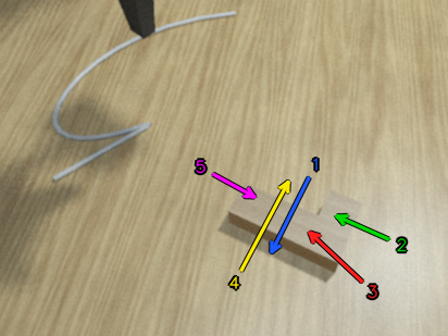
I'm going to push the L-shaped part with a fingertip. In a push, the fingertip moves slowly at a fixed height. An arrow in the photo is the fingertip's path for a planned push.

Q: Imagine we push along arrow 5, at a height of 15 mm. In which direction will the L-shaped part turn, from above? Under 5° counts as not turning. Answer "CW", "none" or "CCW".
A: none
